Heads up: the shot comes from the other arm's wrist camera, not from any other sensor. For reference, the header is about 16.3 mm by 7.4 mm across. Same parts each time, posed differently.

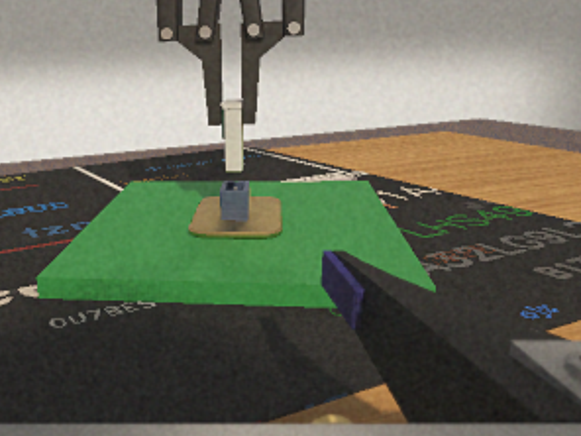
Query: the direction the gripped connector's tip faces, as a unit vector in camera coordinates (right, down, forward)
[0.04, 0.98, 0.19]
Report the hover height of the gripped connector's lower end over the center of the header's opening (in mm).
7.4

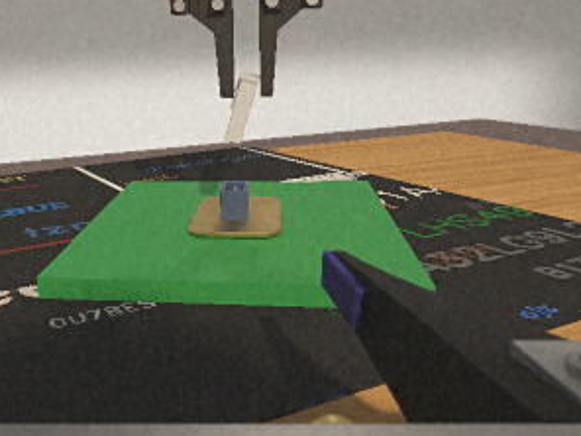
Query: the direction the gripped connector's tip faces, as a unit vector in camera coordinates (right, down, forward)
[-0.24, 0.94, 0.23]
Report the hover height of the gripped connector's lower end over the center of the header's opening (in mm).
18.6

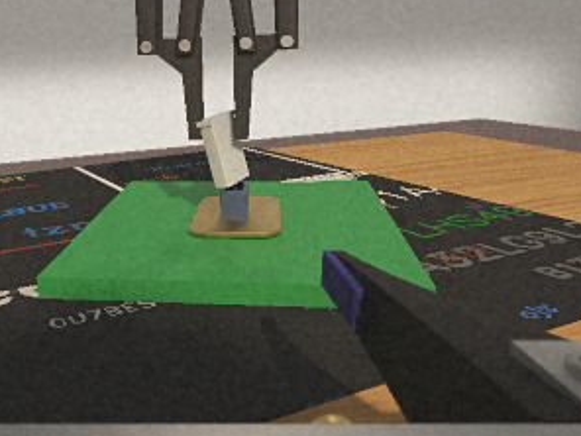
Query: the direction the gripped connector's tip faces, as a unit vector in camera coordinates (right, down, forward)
[0.27, 0.95, 0.15]
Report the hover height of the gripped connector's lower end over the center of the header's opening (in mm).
3.0

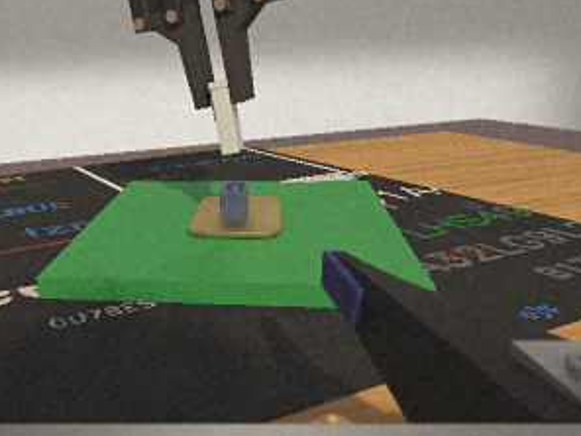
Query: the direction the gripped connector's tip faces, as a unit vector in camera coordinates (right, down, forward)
[0.19, 0.97, 0.12]
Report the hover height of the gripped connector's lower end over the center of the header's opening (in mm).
16.7

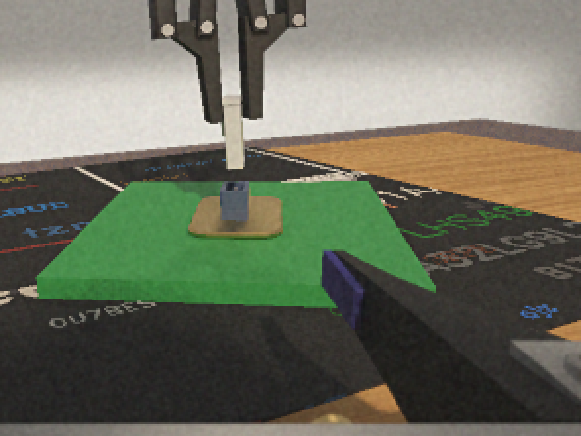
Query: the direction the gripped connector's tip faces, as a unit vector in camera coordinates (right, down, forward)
[0.08, 0.98, 0.18]
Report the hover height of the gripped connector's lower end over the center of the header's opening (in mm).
9.4

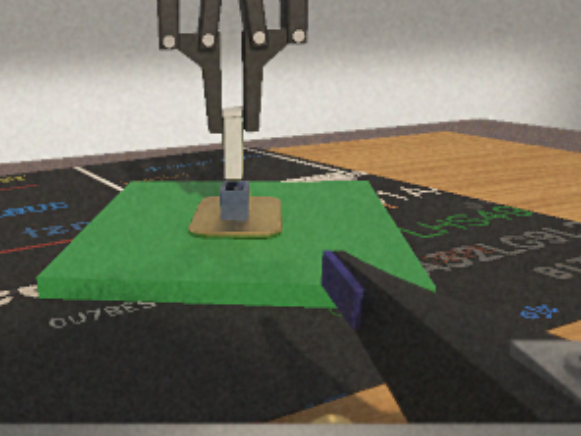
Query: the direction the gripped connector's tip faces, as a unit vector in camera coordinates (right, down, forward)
[0.04, 0.98, 0.19]
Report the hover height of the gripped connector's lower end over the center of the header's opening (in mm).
4.3

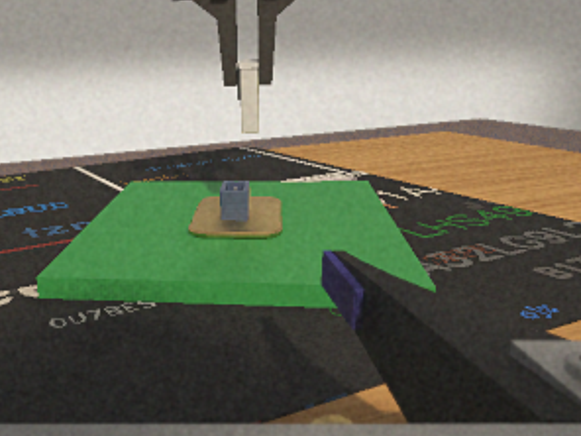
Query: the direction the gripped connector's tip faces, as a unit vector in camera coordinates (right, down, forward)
[0.06, 0.97, 0.23]
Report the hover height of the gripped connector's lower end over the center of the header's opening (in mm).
23.2

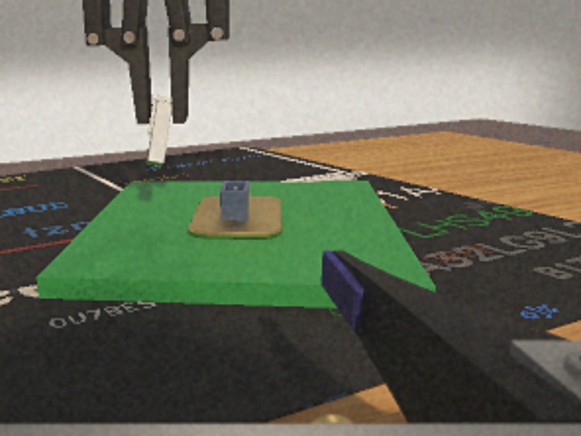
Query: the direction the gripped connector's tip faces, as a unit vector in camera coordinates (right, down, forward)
[-0.16, 0.98, -0.11]
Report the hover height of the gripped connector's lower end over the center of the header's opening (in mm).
9.0
